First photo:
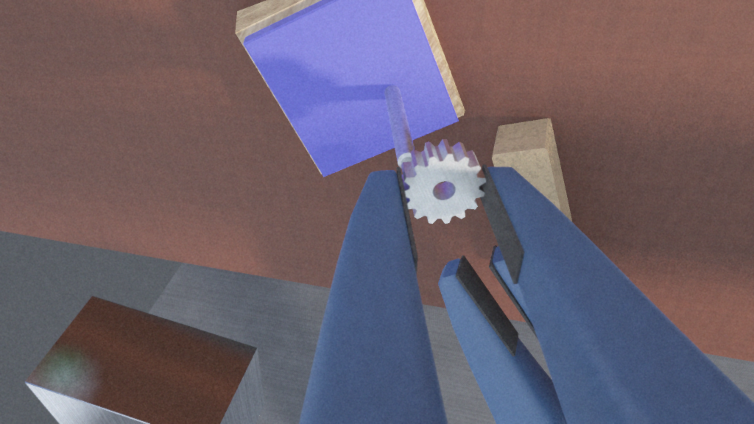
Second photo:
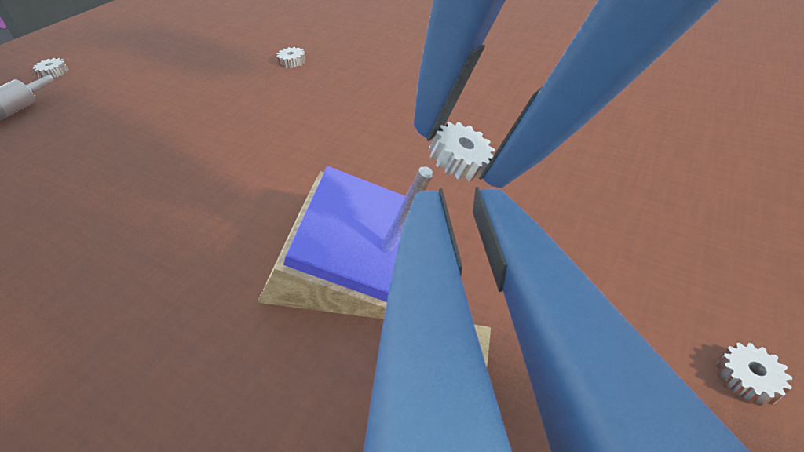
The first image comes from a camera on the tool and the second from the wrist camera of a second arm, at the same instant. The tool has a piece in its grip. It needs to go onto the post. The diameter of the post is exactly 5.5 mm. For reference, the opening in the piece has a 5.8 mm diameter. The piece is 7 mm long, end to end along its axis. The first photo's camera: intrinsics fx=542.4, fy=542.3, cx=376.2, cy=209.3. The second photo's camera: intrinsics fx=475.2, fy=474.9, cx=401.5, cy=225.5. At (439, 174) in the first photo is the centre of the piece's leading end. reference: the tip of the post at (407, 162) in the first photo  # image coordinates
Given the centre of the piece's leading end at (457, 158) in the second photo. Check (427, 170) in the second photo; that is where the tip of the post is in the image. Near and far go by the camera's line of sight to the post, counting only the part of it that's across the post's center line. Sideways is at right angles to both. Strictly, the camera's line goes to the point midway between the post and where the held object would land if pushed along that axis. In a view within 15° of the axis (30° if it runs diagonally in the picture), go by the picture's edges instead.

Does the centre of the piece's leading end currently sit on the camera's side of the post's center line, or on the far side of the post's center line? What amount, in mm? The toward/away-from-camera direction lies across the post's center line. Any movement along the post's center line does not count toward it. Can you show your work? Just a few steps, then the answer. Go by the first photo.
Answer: The first photo: leading end at (439, 174), post at (407, 162)
The second photo: leading end at (457, 158), post at (427, 170)
Let g be the gap along the axis, d the offset away from the first photo's camera, and s the offset to the right in the first photo
s ≈ 7.3 mm
In the first photo it looks 4.8 mm out along the axis: 0.54 g + 0.84 d - 0.04 s = 4.8
In the second photo it looks 8.4 mm out along the axis: 0.79 g - 0.61 d + 0.01 s = 8.4
Solving: g = 10.2 mm, d = -0.5 mm
Final answer: Camera's side, 0.5 mm
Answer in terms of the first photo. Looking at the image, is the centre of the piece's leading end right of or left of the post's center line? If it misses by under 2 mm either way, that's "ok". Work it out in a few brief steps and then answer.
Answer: Leading end at (439, 174), post at (407, 162)
Gap along the axis ≈ 10.1 mm
Pushed straight on, it lands at (433, 154)
Its miss has a component of 26.5 px right
Scale that way ≈ 3.64 px/mm
Offset = 26.5 / 3.64 = 7.3 mm
Final answer: Right
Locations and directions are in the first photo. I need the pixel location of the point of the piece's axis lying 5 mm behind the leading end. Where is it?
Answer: (442, 185)
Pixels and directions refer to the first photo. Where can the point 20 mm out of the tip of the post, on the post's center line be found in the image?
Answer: (417, 205)
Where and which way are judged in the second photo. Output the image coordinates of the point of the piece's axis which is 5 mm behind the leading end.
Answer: (463, 148)
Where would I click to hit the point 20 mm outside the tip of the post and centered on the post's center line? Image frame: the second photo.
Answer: (449, 127)
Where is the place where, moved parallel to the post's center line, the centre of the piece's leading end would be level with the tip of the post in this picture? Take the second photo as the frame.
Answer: (445, 179)
